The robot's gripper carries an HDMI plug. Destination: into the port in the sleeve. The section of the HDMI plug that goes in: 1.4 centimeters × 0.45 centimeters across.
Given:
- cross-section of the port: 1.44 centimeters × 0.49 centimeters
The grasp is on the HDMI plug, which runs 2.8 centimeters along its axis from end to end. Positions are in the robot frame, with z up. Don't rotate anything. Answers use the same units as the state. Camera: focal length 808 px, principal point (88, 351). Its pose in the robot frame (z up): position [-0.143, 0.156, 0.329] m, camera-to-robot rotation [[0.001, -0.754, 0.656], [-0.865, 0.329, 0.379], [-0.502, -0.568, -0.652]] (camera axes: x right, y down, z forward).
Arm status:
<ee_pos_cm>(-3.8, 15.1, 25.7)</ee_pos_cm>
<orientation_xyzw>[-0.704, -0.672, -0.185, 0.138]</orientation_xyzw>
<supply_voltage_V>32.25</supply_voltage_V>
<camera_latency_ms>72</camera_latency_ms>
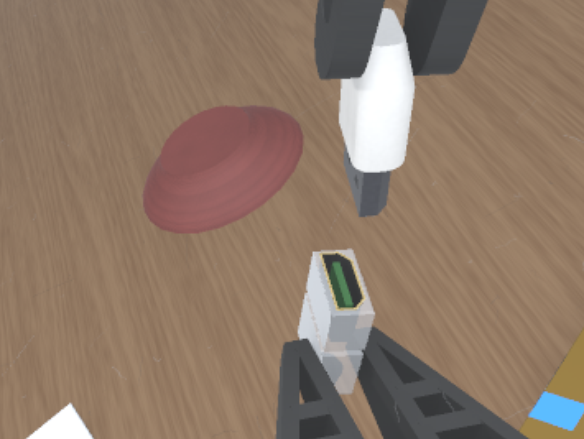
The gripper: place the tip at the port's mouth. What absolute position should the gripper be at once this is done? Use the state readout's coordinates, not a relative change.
(-3.6, 16.0, 23.6)
